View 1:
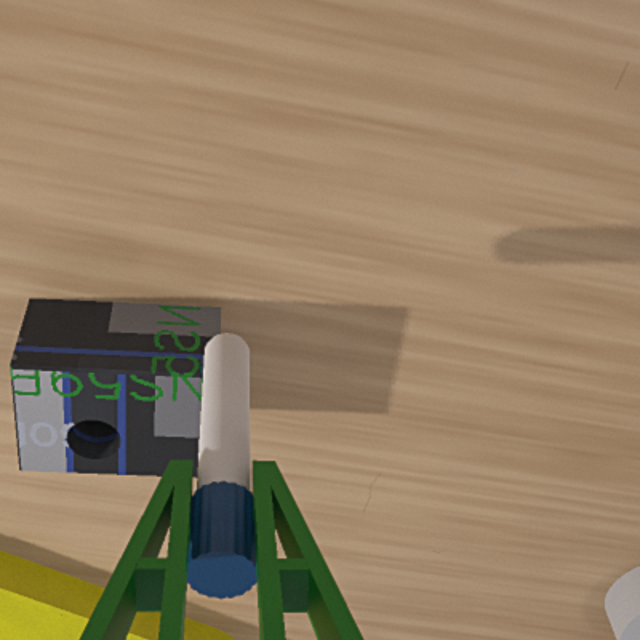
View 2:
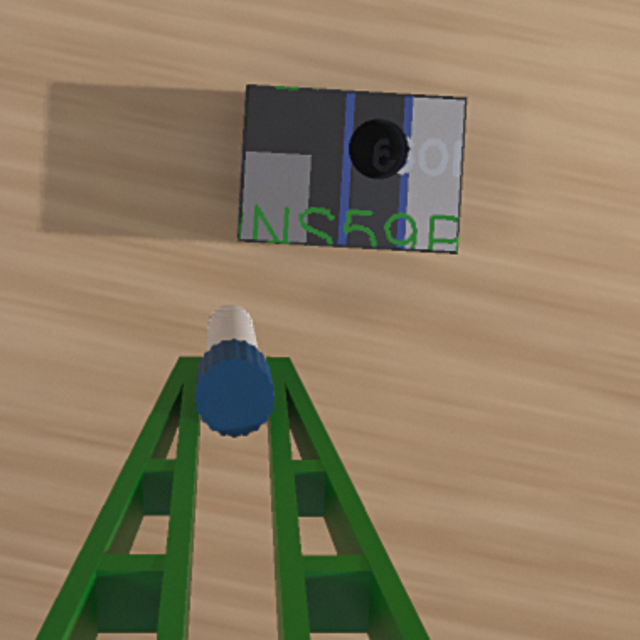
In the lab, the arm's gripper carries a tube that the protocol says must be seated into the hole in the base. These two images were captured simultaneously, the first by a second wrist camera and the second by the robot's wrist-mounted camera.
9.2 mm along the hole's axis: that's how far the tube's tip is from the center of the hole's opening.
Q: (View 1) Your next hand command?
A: Shift the tube 24.9 mm left and 35.5 mm away from the camera. Then push it straight in.
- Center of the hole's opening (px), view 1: x=93, y=439
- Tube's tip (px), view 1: x=227, y=349
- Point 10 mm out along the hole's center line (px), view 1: x=88, y=474
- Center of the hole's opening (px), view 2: x=378, y=149
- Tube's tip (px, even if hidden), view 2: x=230, y=326
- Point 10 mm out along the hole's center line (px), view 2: x=386, y=148
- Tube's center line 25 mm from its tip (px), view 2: x=232, y=355
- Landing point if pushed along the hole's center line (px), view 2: x=230, y=318
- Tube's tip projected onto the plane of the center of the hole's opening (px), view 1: x=227, y=319

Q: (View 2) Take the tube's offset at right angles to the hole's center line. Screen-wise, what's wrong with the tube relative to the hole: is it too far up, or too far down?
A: It's too far down on the screen.

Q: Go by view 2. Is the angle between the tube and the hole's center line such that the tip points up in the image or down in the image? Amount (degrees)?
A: 0°
